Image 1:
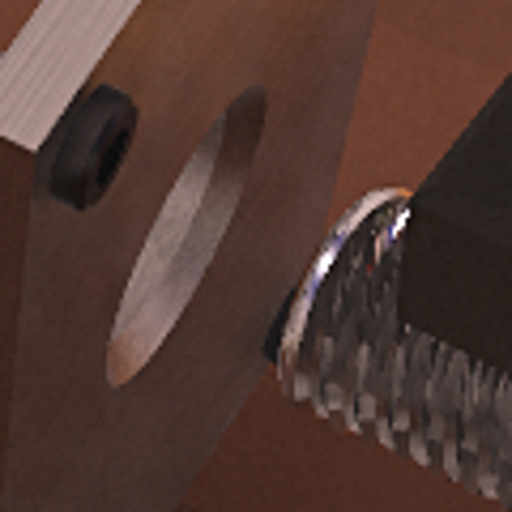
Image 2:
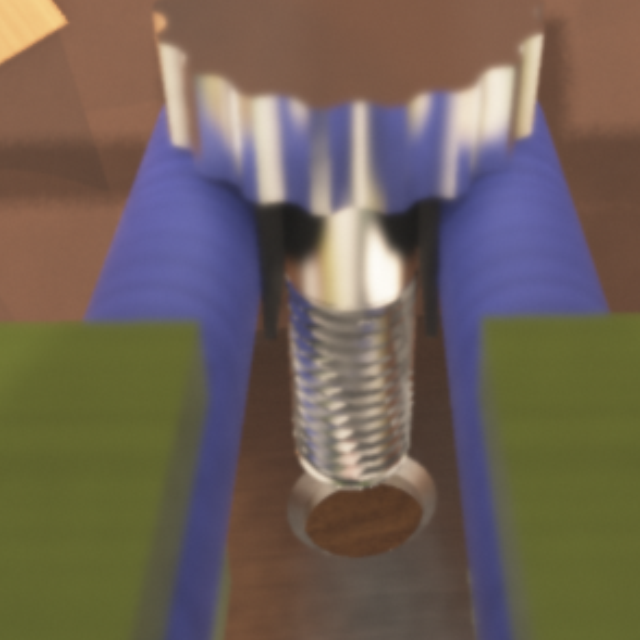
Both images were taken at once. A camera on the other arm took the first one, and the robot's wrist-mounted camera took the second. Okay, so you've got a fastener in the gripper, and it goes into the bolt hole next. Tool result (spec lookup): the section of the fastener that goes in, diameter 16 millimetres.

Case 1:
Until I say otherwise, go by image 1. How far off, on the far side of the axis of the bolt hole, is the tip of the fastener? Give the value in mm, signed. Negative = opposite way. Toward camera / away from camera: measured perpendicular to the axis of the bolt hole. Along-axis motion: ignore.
-1.4
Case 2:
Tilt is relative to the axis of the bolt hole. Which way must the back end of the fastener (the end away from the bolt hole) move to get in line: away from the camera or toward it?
Away from the camera
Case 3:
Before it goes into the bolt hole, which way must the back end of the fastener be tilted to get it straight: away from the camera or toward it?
The back end must be tilted 14.3° away from the camera.
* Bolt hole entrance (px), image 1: [186, 237]
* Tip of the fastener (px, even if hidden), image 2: [352, 443]
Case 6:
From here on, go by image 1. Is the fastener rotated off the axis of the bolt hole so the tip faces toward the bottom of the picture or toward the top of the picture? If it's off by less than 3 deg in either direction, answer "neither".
neither
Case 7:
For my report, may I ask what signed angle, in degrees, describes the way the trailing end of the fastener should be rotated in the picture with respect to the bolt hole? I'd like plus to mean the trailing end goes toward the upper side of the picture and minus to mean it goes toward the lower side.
-2.2°
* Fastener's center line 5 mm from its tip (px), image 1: [408, 326]
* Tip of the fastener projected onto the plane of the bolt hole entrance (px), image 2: [361, 508]
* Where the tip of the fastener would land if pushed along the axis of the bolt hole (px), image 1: [189, 221]
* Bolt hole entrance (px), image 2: [361, 500]
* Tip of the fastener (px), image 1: [343, 297]
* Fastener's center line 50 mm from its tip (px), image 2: [350, 148]
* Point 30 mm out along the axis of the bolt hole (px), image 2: [336, 320]
